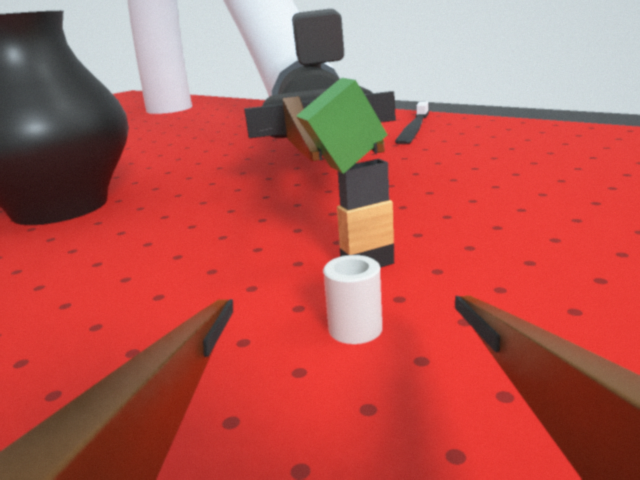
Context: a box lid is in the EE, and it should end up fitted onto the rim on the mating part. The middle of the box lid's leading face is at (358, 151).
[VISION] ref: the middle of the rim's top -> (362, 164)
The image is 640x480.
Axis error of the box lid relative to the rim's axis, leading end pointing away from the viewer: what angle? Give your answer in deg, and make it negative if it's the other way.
15
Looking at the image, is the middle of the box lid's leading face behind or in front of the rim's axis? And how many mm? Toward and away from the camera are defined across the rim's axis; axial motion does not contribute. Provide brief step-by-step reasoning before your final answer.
Leading end at (358, 151), rim at (362, 164)
Gap along the axis ≈ 6.4 mm
Pushed straight on, it lands at (359, 166)
Its miss has a component of 1.3 px toward the viewer
Scale that way ≈ 0.63 px/mm
Offset = 1.3 / 0.63 = 2.1 mm
Answer: In front, 2.1 mm
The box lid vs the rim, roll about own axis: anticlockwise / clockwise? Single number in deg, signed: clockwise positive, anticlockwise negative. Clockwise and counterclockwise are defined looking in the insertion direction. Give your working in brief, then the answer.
Across its leading end, its midline runs from (337, 170) to (380, 133)
Matched to the rim, that would run from (337, 170) to (380, 133)
So it's rolled about 0°
Answer: 0
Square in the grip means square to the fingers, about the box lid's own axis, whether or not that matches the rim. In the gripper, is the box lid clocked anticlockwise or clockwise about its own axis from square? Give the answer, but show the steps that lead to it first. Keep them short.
Across its leading end, its midline runs from (337, 170) to (380, 133)
Square in the fingers, that would run from (333, 167) to (384, 136)
So it's rolled about 22° anticlockwise
Answer: Anticlockwise
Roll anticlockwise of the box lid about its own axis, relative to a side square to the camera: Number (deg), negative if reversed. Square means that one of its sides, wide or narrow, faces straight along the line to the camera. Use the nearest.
18
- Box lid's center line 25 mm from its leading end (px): (329, 105)
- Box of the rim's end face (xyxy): [337, 158, 388, 171]
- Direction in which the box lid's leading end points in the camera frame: [0.52, 0.67, 0.53]
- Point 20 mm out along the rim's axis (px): (360, 119)
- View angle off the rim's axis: 74°
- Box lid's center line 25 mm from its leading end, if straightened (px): (355, 93)
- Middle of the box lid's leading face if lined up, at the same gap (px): (362, 150)
